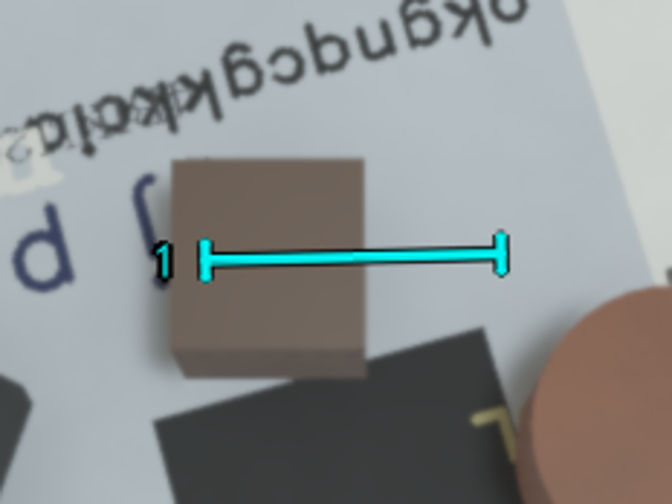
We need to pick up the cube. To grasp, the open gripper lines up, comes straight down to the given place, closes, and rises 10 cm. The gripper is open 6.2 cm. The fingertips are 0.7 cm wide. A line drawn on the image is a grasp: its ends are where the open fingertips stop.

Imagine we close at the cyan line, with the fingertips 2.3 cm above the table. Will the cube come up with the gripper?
No.
